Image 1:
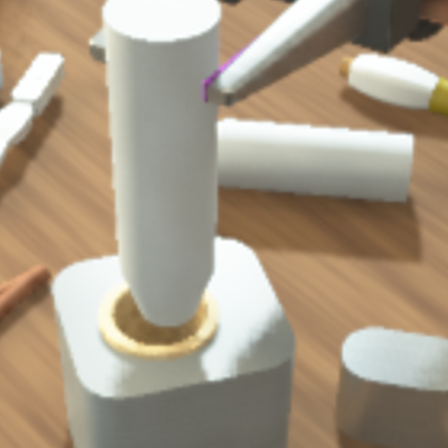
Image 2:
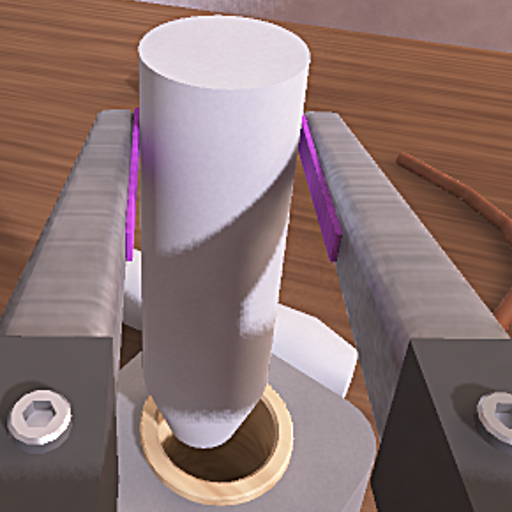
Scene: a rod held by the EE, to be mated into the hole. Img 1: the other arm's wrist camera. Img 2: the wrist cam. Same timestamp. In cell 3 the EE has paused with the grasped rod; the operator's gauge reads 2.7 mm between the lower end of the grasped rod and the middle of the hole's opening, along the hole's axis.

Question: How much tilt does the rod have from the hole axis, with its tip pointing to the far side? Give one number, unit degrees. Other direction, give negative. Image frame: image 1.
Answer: 0
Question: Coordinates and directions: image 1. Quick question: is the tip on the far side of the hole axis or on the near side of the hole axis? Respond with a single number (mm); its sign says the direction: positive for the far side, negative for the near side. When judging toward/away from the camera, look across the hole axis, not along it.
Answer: -1.6
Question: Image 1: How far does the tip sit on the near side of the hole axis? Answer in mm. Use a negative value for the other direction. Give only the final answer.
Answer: 1.6
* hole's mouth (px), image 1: [159, 311]
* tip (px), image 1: [168, 307]
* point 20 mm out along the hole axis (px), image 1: [157, 248]
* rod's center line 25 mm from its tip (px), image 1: [166, 226]
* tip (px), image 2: [202, 415]
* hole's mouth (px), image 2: [216, 424]
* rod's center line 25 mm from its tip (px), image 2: [207, 325]
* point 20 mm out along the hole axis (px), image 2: [221, 355]
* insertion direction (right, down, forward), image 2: [-0.01, 0.85, 0.53]
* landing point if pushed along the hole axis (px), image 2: [201, 424]
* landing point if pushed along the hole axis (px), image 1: [169, 315]
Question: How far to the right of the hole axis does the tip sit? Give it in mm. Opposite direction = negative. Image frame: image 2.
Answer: -2.9
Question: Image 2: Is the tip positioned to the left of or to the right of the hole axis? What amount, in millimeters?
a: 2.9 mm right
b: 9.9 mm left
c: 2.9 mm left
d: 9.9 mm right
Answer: c
